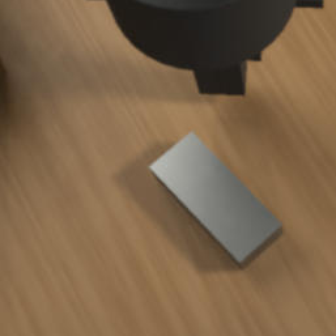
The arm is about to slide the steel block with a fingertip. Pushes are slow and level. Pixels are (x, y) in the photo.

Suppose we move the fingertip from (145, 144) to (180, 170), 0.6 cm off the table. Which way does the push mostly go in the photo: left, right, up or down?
right

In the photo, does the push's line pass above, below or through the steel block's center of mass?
Through it

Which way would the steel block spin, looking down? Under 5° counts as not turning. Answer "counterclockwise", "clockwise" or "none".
none
